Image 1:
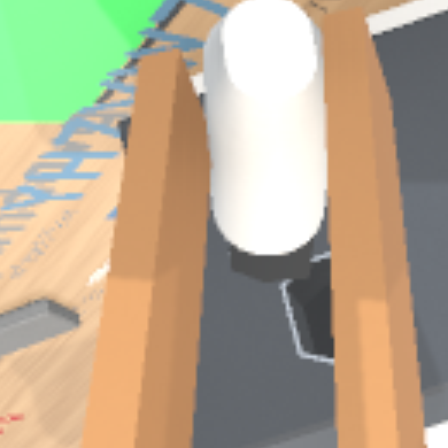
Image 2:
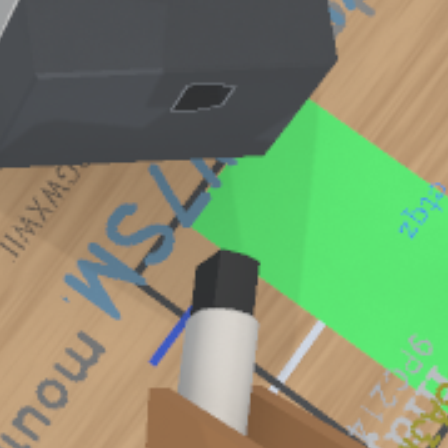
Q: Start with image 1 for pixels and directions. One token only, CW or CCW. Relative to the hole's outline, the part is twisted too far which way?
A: CW
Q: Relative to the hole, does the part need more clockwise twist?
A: No.
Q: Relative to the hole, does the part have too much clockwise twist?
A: Yes.
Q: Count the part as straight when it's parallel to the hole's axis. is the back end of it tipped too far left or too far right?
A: right
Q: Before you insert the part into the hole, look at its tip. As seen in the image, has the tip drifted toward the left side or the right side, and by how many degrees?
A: The left side, 13.9 degrees
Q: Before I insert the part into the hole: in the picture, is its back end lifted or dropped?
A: Lifted
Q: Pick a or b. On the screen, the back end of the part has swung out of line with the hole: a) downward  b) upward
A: b
